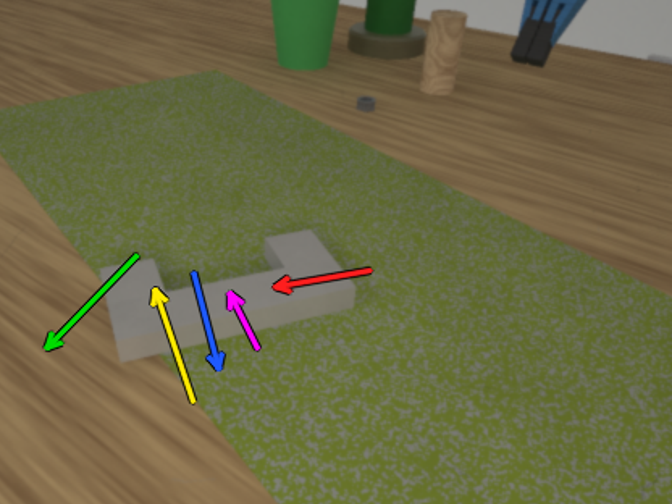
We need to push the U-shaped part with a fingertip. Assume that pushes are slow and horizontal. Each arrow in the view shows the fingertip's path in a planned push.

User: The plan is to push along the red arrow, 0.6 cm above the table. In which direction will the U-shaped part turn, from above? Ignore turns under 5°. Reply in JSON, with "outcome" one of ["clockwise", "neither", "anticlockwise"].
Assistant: {"outcome": "neither"}

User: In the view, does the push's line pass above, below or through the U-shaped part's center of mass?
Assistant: Through it

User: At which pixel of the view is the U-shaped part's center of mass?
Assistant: (229, 294)

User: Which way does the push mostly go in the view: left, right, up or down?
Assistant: left

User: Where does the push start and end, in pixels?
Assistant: From (369, 270) to (275, 286)
